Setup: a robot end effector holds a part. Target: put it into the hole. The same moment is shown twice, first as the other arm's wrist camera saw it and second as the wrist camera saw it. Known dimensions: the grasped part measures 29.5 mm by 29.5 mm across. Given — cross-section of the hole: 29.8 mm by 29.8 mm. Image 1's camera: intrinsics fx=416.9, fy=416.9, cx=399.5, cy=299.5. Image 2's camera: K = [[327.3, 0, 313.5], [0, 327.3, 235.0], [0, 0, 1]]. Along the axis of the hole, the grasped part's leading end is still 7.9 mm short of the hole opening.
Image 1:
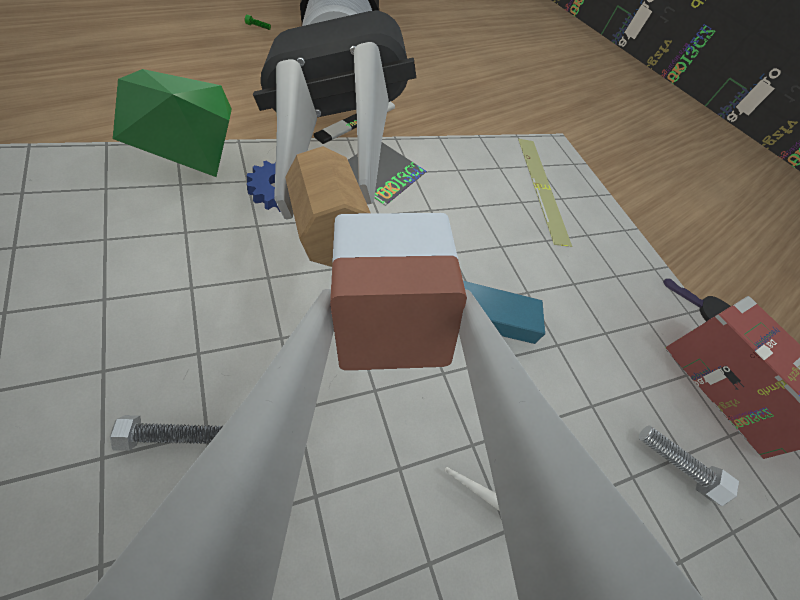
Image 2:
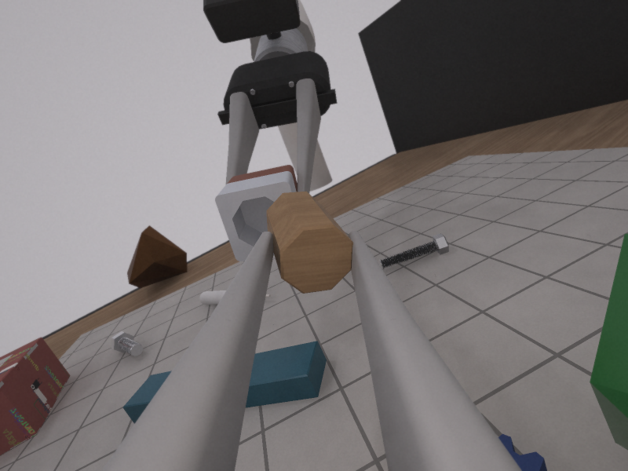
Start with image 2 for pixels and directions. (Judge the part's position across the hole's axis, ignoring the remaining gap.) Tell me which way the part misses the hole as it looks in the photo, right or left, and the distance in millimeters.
Right, 16.9 millimeters

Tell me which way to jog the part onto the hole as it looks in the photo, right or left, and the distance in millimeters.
Left, 16.9 millimeters

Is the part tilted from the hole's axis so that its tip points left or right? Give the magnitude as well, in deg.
Left, 13°

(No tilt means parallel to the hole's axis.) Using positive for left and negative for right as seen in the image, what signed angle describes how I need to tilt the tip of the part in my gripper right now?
-13°

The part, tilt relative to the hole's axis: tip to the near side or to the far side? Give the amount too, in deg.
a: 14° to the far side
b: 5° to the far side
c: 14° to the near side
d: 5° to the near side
b

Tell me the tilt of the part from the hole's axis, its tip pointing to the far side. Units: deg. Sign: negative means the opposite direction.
5

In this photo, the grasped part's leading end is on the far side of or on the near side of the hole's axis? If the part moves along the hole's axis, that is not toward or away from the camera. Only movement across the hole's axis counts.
Near side

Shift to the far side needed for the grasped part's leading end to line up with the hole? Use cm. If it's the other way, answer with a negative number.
1.07
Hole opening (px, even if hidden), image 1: (391, 256)
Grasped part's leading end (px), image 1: (340, 239)
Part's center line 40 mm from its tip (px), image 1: (322, 186)
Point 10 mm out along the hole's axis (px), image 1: (389, 239)
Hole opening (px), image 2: (261, 223)
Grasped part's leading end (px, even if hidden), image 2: (295, 218)
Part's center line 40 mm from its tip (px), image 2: (313, 252)
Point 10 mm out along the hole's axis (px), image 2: (258, 231)
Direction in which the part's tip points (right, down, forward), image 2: [-0.24, -0.39, 0.89]
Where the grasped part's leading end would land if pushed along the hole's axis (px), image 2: (295, 213)
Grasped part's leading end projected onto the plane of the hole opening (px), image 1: (339, 253)

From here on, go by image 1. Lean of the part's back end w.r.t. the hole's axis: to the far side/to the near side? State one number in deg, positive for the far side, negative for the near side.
2

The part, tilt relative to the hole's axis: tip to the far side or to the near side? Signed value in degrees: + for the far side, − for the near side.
-2
